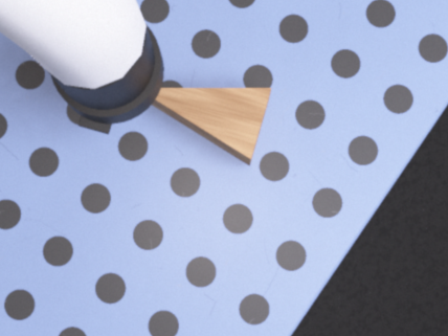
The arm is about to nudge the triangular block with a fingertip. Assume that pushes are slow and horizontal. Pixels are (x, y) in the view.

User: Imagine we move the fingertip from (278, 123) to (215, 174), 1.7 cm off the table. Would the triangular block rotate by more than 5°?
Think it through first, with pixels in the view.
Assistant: In the view, it goes mostly left.
The center of mass is at (220, 116).
The push's line passes below the center of mass.
Pushing left, below the center of mass, turns it clockwise.
Answer: Yes.
